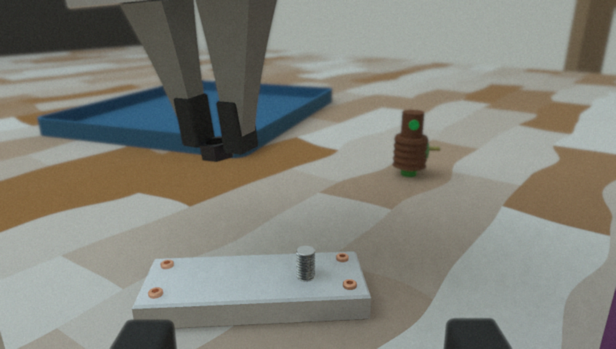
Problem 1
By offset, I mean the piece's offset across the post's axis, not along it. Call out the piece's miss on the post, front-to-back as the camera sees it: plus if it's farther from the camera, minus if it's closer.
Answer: +19 mm

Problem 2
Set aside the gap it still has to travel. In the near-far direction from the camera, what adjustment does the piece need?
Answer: Move it nearer the camera.

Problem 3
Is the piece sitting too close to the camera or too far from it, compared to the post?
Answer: Too far

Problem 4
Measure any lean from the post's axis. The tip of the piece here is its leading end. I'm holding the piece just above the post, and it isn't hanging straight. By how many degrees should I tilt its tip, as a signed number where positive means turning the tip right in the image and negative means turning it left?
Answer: -5°

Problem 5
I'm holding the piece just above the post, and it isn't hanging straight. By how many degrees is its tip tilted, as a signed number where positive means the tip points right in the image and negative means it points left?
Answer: 5°

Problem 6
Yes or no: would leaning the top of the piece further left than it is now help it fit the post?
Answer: no

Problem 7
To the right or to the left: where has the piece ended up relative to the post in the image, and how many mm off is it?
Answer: To the left, 26 mm

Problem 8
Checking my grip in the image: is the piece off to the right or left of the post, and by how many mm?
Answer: Left, 26 mm

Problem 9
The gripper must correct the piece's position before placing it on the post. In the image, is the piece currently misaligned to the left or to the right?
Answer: To the left
